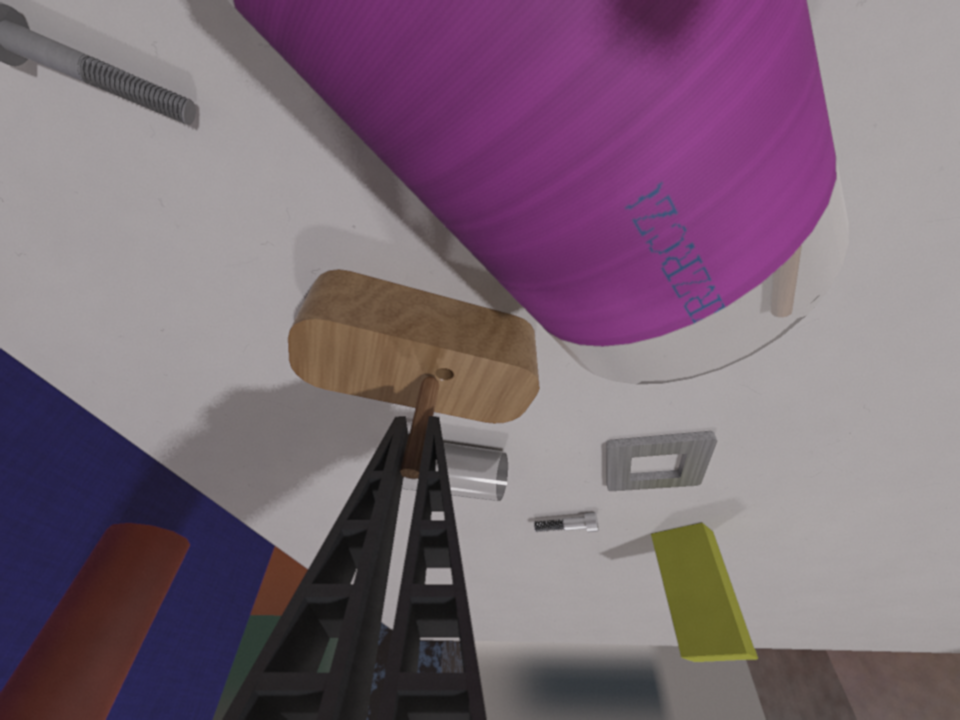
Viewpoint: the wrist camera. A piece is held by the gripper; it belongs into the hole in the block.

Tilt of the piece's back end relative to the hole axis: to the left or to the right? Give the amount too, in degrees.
left, 3°
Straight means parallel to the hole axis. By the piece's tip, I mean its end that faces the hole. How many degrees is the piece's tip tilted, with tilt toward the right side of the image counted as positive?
3°
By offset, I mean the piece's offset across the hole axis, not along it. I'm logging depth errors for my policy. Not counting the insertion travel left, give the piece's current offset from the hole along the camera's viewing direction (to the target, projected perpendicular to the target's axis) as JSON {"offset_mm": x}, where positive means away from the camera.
{"offset_mm": 1.2}
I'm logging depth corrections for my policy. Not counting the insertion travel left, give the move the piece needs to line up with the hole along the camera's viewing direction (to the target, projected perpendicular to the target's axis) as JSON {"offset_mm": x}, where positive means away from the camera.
{"offset_mm": -1.2}
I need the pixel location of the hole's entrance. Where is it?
(444, 374)
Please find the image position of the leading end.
(431, 378)
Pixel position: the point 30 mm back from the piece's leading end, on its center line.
(413, 460)
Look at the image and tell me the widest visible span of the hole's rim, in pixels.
19 px
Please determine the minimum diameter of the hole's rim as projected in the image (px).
12 px
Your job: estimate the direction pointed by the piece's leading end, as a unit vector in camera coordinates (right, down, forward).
[0.09, -0.74, 0.67]
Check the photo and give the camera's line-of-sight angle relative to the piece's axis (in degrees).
52°
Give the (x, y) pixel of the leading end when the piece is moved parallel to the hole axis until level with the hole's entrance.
(432, 375)
